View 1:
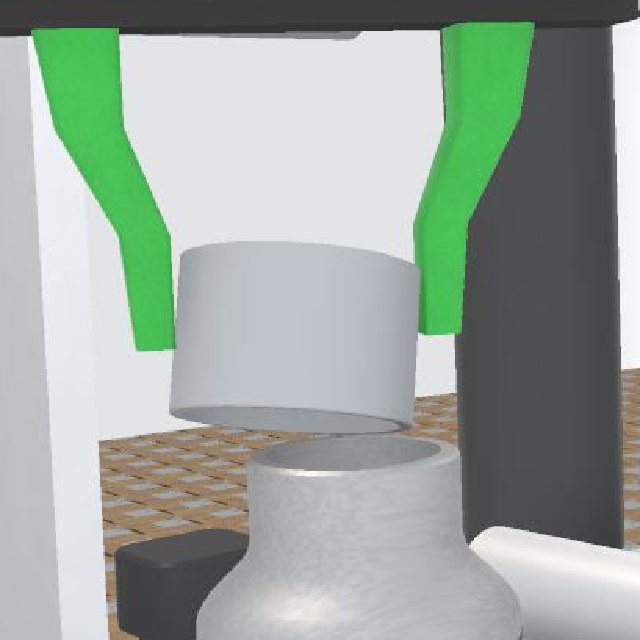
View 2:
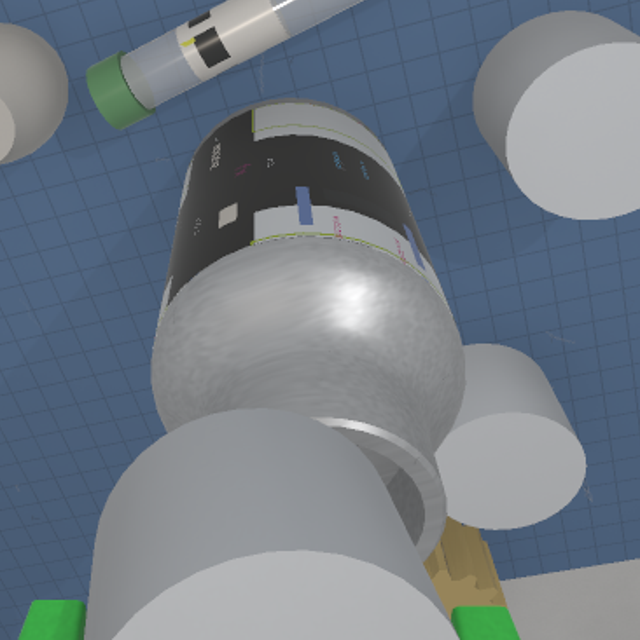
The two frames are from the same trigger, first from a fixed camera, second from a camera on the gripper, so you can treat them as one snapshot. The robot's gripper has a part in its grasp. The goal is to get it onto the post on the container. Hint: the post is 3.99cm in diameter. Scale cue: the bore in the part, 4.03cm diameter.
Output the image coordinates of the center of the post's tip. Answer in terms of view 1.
x=353, y=451
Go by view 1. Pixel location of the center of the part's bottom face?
x=291, y=421
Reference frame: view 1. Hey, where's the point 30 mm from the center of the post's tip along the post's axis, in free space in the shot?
x=347, y=291
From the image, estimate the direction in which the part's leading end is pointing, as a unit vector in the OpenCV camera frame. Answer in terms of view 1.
[-0.05, 0.99, -0.15]
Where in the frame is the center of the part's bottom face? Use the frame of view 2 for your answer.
x=247, y=548
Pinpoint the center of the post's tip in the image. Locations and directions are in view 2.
x=319, y=519
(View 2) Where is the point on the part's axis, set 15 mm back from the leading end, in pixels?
x=261, y=630
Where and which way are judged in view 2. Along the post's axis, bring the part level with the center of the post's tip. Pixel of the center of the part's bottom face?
x=247, y=512
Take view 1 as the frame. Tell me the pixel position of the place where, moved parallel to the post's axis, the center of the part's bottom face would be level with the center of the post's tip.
x=292, y=454
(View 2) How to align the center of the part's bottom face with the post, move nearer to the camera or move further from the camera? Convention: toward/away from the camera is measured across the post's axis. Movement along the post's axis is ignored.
Further
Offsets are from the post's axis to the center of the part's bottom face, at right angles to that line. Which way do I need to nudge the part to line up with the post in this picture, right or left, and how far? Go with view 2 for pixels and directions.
Right, 11.2 mm
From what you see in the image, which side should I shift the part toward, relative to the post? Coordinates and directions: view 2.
The right
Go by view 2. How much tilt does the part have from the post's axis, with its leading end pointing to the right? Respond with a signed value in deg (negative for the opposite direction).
-8
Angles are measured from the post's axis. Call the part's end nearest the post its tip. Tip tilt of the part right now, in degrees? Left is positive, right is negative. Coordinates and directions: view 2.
+8°
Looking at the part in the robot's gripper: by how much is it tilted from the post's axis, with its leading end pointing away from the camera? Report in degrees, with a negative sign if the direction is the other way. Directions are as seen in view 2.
14
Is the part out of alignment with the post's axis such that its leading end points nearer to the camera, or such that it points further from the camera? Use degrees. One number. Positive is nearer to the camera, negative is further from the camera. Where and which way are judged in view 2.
-14
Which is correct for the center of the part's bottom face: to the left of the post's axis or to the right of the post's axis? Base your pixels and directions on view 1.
Left
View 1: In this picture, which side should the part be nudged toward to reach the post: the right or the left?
It should be nudged toward the right.
